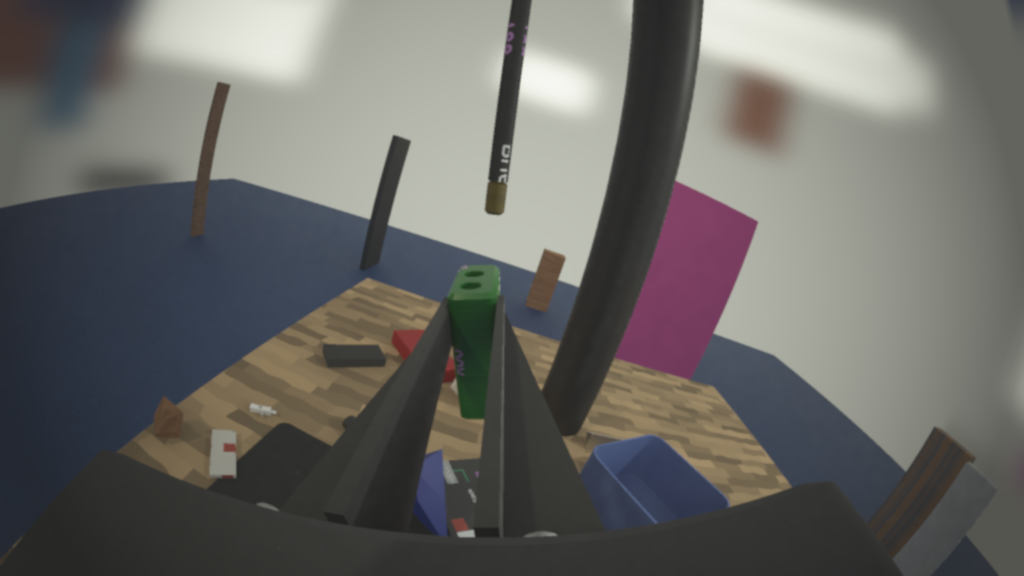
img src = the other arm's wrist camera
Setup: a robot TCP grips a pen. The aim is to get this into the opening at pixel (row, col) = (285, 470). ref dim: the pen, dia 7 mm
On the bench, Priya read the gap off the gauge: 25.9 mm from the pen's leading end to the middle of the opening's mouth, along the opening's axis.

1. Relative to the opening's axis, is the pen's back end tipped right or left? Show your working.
Leading end at (494, 213)
50 mm back along its center line: (511, 74)
If it were straight, that would be at (489, 73)
The difference has a component of 21.9 px right
At about 2.93 px/mm, that's 21.9 / 2.93 = 7.5 mm
Its back end leans asin(7.5 / 50) = 9° that way, so its leading end points left
Answer: Right
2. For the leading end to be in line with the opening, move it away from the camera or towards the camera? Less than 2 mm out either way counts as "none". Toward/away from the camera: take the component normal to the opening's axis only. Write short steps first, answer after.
Leading end at (494, 213), opening at (470, 285)
Gap along the axis ≈ 25.9 mm
Pushed straight in, it lands at (496, 283)
Its miss has a component of 0.6 px away from the camera
Scale that way ≈ 0.89 px/mm
Offset = 0.6 / 0.89 = 0.7 mm
Answer: none
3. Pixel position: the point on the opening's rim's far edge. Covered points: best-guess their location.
(470, 281)
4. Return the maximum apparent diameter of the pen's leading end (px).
14 px
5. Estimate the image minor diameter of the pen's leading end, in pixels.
2 px
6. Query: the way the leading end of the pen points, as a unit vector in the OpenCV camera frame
[-0.12, 0.94, 0.33]
